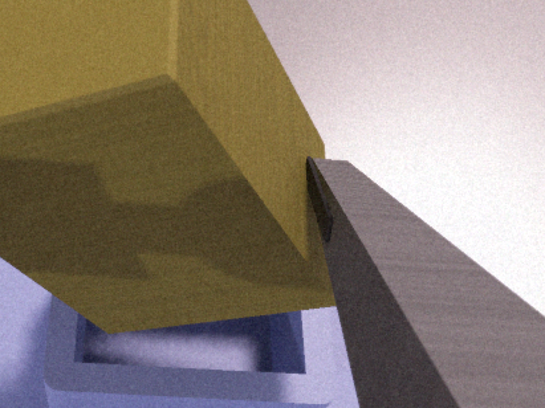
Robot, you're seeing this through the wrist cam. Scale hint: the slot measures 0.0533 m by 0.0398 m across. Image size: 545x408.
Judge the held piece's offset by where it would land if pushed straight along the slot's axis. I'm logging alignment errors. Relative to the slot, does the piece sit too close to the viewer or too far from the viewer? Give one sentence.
It sits too far from the viewer.
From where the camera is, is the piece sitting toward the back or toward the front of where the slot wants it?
back
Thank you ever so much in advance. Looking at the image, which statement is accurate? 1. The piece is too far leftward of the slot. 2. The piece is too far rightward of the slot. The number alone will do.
2
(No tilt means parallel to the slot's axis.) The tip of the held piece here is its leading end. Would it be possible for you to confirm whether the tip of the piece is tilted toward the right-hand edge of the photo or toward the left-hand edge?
It is tilted toward the right-hand edge.
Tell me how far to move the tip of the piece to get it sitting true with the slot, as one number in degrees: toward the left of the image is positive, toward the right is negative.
27°
